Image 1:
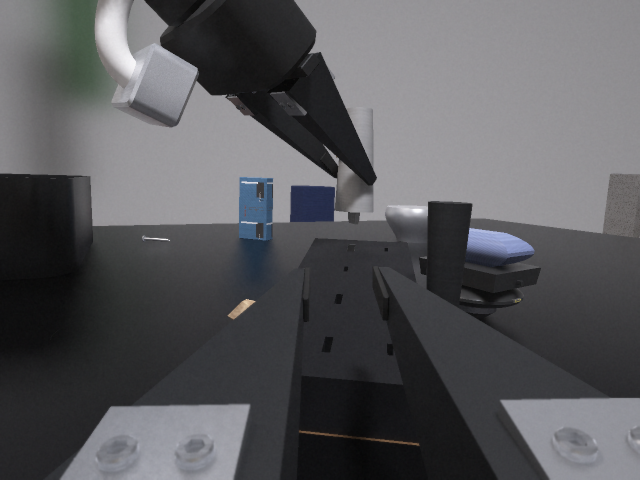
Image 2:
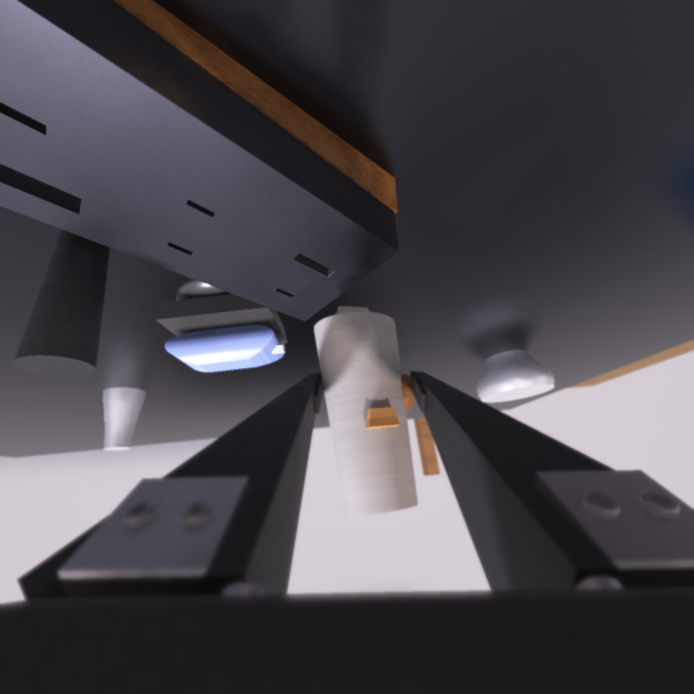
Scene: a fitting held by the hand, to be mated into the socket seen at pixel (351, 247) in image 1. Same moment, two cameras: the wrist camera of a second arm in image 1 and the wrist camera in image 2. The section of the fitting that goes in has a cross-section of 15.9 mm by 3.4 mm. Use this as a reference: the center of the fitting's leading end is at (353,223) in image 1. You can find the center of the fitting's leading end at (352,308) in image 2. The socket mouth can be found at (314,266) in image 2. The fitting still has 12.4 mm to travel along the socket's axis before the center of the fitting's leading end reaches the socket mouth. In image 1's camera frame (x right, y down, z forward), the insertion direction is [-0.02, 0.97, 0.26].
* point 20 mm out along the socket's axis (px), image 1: (352,218)
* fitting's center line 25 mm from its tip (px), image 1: (354,188)
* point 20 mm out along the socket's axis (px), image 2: (312,307)
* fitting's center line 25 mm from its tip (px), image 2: (360,363)
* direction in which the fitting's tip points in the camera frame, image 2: [-0.13, -0.93, 0.36]
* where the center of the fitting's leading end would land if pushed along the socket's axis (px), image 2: (351,284)
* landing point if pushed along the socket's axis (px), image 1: (352,240)

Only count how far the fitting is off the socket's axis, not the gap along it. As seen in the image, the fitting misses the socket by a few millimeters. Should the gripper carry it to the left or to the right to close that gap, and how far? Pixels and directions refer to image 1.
To the left, 1.0 mm

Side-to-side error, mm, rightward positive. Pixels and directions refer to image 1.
1.0 mm

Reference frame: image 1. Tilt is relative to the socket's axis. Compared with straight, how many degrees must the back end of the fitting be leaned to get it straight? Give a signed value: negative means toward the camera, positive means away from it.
-8°

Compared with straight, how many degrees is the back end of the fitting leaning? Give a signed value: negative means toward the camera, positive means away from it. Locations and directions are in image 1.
+8°

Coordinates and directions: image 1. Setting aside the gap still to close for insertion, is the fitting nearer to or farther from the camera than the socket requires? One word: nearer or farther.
farther

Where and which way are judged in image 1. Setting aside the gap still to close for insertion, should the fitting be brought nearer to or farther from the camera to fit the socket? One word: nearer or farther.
nearer

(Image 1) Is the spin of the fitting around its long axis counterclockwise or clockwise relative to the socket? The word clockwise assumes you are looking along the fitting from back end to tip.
counterclockwise

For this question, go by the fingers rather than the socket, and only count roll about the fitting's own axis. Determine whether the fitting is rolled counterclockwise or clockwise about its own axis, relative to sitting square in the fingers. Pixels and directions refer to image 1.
clockwise
